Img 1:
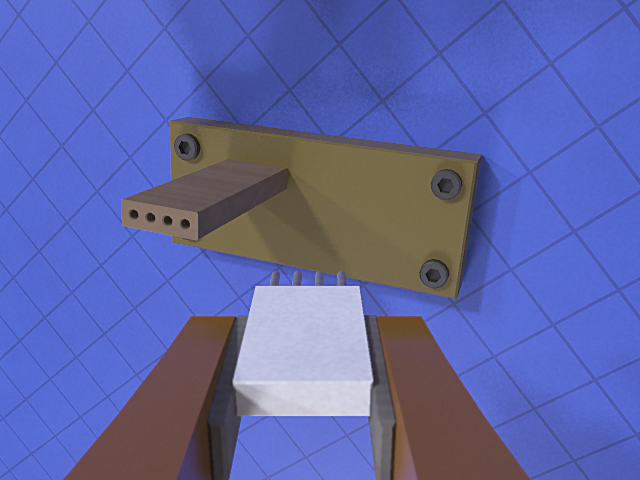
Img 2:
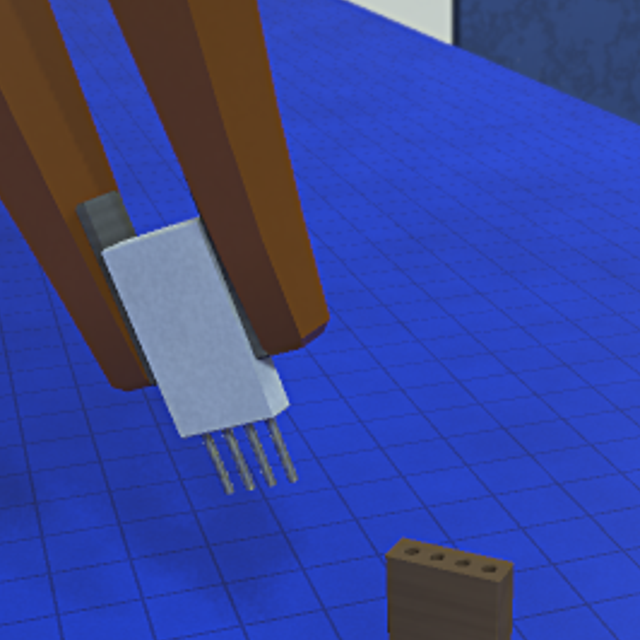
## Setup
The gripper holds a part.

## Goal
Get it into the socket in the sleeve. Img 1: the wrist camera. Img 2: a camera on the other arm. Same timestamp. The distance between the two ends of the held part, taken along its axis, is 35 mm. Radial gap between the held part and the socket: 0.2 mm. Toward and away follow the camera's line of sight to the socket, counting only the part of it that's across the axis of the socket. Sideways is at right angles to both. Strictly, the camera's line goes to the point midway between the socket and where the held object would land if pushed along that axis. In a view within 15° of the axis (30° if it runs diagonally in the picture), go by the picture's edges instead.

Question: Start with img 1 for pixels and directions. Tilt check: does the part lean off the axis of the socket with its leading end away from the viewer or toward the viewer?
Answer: away
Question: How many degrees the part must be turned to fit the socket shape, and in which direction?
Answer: 4° clockwise
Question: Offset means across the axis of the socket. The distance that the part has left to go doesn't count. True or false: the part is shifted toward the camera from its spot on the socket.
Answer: True
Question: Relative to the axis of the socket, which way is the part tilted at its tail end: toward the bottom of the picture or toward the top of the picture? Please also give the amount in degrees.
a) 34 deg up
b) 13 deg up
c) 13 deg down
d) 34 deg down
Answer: c
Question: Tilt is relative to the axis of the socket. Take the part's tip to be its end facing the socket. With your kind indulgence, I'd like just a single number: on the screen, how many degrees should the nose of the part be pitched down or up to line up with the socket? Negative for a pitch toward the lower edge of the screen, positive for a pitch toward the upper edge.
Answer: -13°
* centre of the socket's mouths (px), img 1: (158, 219)
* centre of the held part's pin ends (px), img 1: (308, 274)
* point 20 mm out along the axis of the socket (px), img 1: (81, 255)
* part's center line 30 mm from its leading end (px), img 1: (304, 376)
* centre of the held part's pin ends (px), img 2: (261, 486)
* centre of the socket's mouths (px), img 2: (449, 559)
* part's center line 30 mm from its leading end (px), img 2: (172, 268)
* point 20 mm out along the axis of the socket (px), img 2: (449, 410)
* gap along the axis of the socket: 2.2 mm
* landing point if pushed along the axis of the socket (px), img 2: (262, 501)
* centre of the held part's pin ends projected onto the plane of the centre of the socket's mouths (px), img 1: (313, 270)
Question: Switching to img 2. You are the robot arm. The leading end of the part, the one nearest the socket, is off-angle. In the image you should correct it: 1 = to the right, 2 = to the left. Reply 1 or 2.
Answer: 2
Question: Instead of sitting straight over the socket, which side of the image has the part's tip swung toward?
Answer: Right
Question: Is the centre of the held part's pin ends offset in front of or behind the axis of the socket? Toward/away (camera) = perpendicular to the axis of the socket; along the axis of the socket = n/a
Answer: behind
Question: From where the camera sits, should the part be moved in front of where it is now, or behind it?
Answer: in front
